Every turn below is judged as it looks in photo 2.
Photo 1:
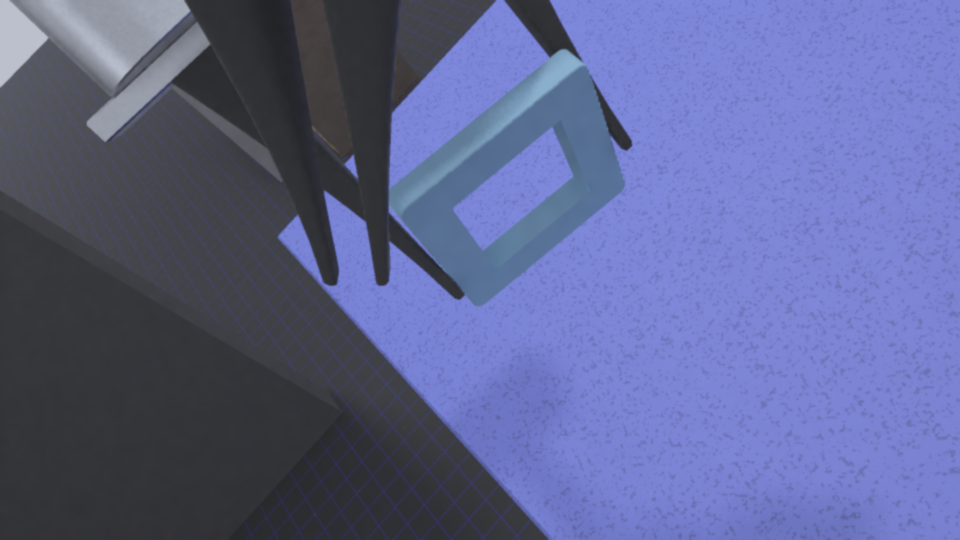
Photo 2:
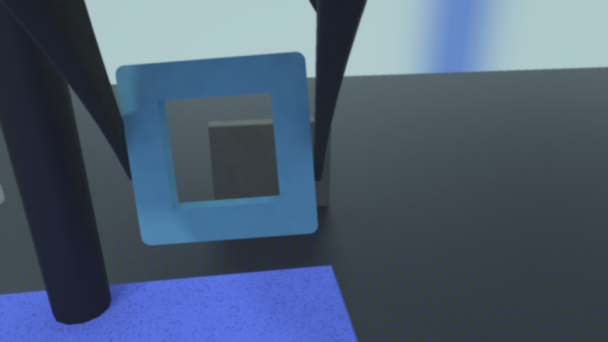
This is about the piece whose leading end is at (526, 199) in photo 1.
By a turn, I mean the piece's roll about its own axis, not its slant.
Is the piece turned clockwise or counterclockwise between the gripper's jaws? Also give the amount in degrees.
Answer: 4° counterclockwise
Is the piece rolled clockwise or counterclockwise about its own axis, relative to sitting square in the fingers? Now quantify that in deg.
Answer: 4° counterclockwise
